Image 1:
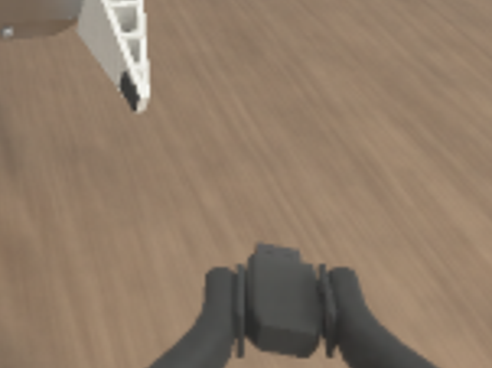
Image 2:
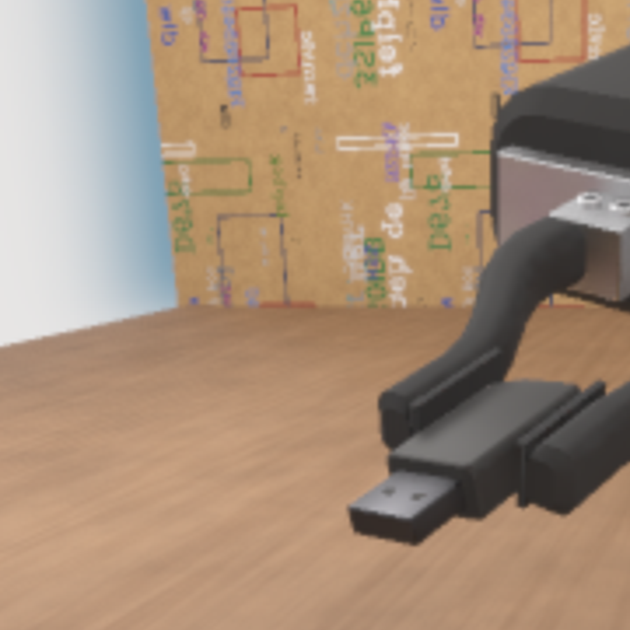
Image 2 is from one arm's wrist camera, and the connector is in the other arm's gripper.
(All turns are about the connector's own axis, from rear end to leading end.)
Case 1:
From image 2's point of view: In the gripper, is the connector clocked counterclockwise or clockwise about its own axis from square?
counterclockwise
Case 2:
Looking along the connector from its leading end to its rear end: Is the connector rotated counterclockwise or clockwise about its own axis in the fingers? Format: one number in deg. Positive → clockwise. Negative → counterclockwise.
-11
